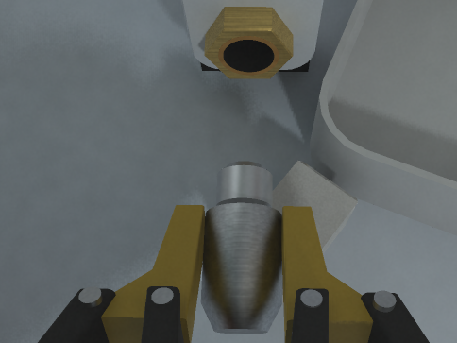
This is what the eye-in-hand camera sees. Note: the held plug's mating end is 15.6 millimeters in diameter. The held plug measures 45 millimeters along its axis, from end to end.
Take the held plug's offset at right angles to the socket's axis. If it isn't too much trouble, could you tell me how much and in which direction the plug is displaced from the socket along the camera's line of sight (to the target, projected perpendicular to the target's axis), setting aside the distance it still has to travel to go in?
4.9 mm toward the camera
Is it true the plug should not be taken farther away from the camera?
No
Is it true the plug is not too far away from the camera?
Yes
